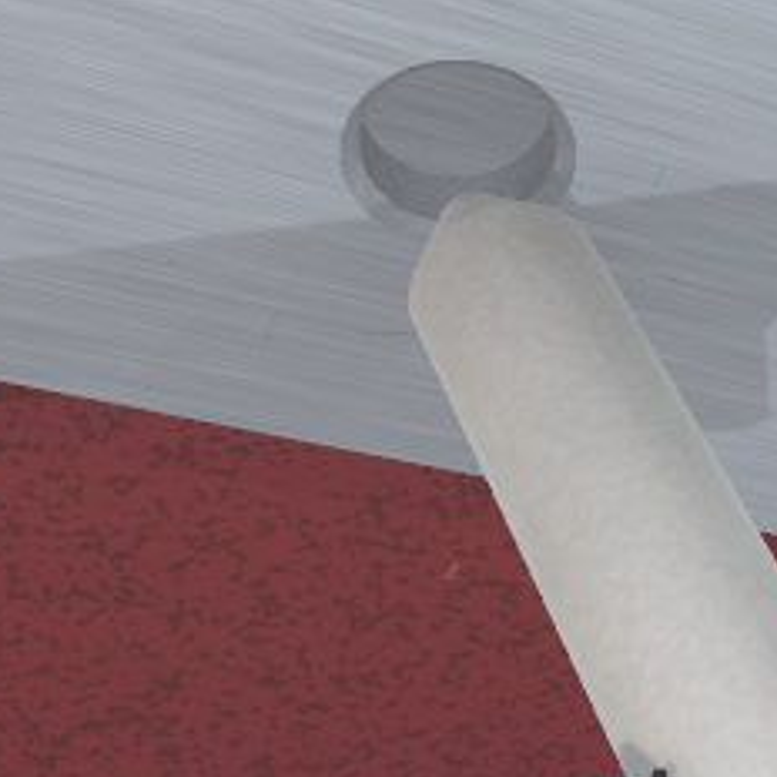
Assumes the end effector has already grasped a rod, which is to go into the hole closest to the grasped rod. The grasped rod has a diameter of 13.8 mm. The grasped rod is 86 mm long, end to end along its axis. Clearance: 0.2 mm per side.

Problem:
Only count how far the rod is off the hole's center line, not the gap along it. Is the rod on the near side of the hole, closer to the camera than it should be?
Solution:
No

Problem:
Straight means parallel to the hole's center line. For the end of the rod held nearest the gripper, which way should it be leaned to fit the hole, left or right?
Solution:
left

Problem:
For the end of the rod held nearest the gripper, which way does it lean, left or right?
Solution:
right

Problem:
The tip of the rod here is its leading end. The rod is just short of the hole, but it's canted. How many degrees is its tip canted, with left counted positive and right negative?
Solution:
+15°
